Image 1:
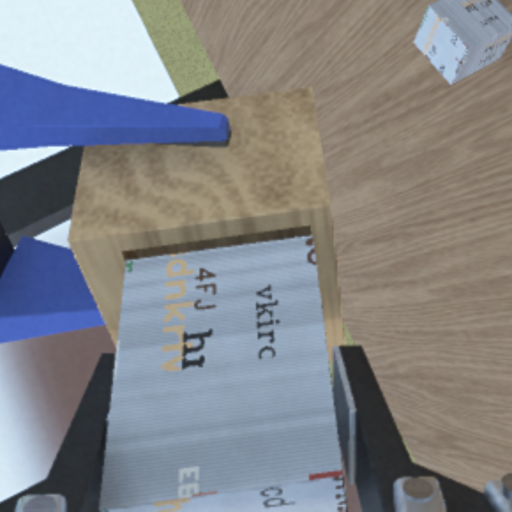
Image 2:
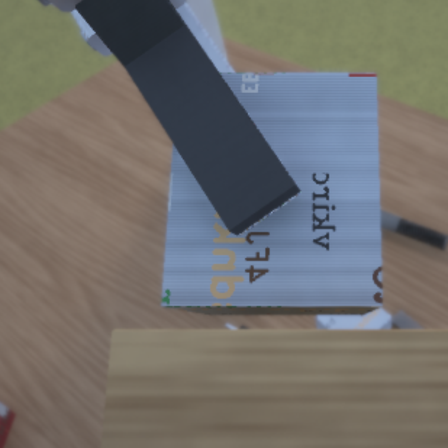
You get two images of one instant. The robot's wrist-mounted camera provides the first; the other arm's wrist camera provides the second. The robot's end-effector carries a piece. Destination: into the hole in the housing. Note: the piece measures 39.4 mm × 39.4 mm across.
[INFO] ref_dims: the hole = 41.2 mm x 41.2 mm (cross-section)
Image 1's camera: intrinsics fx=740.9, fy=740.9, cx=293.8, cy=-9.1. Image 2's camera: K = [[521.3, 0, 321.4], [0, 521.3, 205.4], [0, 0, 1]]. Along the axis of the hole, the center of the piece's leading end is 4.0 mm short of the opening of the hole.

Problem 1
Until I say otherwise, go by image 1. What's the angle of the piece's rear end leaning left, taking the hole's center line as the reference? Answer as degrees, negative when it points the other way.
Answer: 0

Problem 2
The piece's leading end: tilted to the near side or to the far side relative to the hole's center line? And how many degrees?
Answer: 0 degrees

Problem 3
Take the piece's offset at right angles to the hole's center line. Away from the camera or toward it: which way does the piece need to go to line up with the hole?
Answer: away

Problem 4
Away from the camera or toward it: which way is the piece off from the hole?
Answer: toward

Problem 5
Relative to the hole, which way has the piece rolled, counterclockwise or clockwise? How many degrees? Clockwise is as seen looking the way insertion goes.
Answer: 0 degrees

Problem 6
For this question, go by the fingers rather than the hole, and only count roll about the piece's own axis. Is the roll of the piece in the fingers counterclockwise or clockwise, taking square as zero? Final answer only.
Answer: Counterclockwise
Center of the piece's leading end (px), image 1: (232, 299)
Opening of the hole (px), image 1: (229, 291)
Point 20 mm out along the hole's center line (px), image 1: (231, 378)
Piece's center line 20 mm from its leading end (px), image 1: (235, 389)
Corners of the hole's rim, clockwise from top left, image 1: (121, 251), (310, 225), (323, 327), (159, 350)
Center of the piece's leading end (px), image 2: (280, 311)
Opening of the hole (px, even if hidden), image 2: (294, 331)
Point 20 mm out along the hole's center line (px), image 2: (295, 237)
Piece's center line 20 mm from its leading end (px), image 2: (282, 220)
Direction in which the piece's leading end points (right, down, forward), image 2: [0.00, 0.97, -0.24]
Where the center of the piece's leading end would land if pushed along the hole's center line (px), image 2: (280, 331)
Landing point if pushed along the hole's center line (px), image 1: (232, 283)

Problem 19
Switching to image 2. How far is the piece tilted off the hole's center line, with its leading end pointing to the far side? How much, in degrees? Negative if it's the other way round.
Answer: 0

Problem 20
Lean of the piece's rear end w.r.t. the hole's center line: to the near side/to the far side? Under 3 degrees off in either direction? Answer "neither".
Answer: neither
